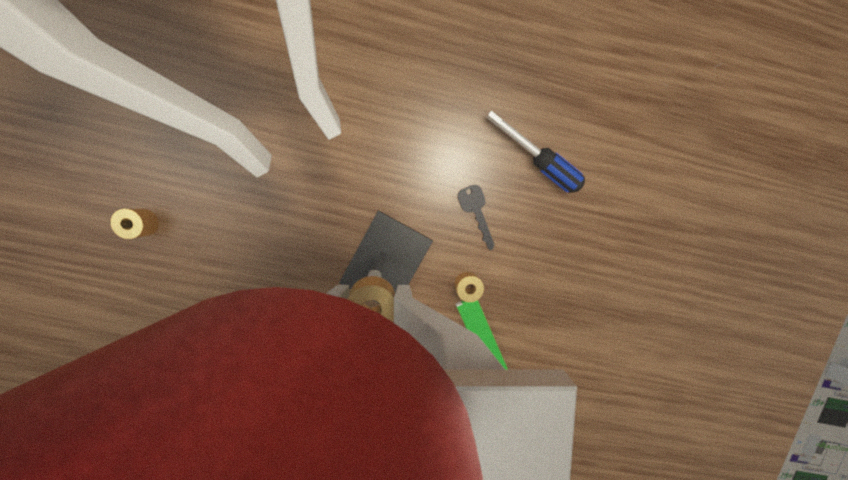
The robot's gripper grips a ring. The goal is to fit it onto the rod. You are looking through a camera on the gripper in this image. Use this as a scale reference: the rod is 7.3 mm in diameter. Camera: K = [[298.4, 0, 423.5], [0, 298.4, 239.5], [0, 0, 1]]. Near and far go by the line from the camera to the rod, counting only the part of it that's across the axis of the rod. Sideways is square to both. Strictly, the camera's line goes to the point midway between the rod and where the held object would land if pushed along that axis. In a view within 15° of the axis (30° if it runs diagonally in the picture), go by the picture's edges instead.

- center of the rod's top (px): (374, 276)
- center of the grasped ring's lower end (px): (372, 298)
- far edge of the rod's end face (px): (372, 282)
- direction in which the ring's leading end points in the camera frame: [-0.13, -0.14, 0.98]
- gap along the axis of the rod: 36.1 mm
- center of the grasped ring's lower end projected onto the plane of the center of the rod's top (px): (379, 276)
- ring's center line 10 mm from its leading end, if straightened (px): (369, 306)
